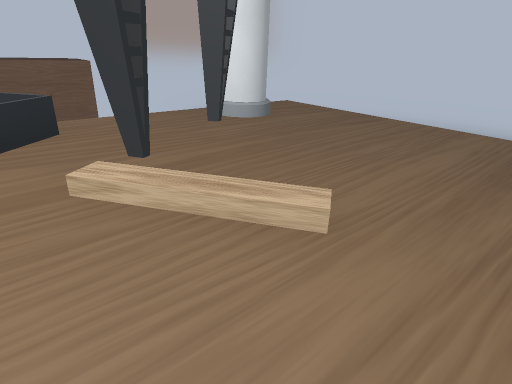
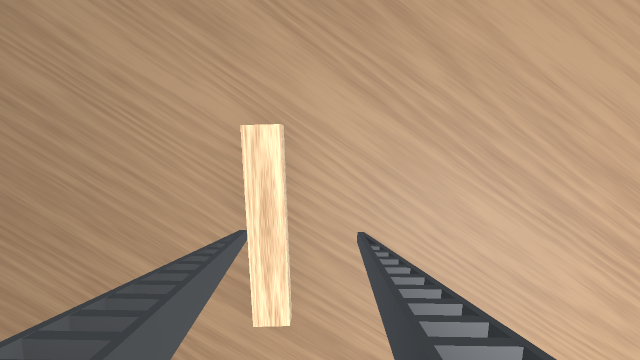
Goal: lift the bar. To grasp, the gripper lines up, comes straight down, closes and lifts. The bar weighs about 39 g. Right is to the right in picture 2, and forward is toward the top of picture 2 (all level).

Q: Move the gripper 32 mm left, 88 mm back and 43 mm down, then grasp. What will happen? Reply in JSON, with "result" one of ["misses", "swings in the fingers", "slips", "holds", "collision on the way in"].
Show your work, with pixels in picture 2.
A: Open fingertips: [226, 321] and [309, 322]
Their height above the table: 8 mm
Way in: clear.
The fingers overlap it by 6 mm from their tips.
Width at the pads: 29 mm
Once gripped, the pads press on it head-on.
Weight: about 39 g
Center of mass: [268, 227], 79 mm horizontally from the middle of where it's gripped
The pads can hold that.
Answer: {"result": "holds"}

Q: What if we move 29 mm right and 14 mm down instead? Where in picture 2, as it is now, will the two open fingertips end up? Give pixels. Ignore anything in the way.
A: [294, 228] and [396, 229]

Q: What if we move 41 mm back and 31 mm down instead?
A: [259, 273] and [350, 274]

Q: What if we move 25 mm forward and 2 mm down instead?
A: [246, 195] and [357, 197]

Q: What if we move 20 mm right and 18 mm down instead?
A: [282, 226] and [382, 227]
